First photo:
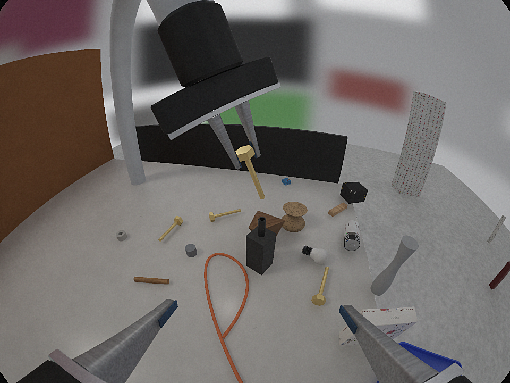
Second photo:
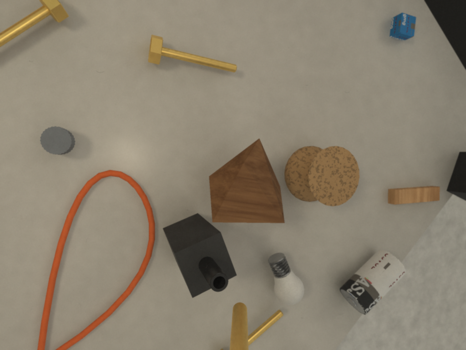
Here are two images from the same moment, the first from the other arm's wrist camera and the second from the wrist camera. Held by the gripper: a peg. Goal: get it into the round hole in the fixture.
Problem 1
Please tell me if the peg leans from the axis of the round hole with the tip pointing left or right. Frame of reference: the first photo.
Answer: right

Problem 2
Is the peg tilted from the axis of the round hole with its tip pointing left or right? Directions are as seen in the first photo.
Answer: right

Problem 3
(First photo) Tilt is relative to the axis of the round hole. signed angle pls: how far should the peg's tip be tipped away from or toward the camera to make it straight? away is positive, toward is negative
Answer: -8°

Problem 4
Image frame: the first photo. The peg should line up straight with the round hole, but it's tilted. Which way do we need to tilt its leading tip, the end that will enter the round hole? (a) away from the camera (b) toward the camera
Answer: b
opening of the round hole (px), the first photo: (262, 219)
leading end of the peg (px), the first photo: (262, 198)
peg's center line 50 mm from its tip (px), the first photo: (250, 166)
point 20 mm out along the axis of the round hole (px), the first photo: (262, 207)
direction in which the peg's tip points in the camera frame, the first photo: [0.32, 0.75, 0.58]
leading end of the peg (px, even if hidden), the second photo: (239, 308)
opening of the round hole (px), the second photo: (219, 282)
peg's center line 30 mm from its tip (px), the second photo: (239, 342)
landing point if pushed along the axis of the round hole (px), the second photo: (219, 280)
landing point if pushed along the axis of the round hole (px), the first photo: (261, 218)

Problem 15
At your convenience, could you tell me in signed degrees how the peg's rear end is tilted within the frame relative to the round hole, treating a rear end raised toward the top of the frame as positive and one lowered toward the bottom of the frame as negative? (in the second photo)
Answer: +4°

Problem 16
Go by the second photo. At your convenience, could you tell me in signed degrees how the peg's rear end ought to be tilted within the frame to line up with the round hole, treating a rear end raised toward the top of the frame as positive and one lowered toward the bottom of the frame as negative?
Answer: -4°
